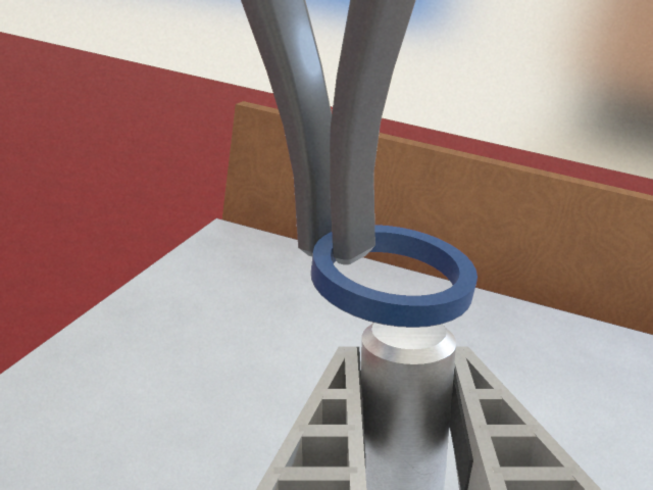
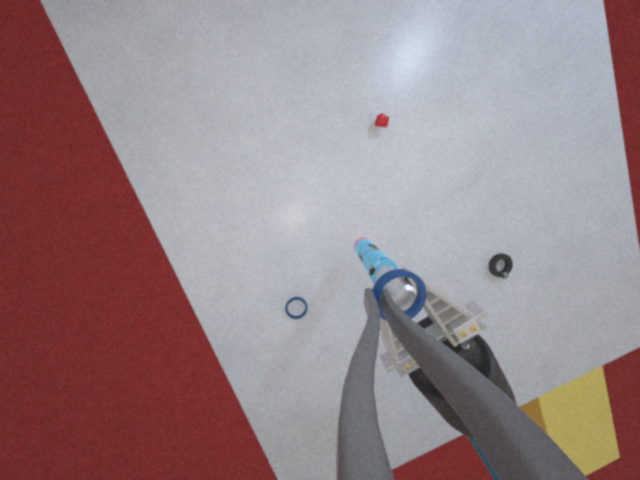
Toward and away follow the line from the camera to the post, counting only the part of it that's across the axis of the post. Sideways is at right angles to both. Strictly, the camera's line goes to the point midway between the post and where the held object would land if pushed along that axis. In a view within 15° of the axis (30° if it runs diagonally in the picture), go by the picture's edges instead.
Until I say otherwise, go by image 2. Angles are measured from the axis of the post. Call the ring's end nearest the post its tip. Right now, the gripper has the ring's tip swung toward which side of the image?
Left
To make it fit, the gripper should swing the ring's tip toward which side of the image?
Right
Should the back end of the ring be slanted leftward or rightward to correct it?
It should be slanted leftward.
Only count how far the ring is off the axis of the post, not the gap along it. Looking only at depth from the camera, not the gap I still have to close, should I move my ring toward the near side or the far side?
Toward the far side.
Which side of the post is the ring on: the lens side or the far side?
the lens side
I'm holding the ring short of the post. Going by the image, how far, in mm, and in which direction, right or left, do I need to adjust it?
2.4 mm, right
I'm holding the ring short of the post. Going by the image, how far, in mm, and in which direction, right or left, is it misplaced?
2.4 mm, left
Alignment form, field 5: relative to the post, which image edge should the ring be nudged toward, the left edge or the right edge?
Right edge
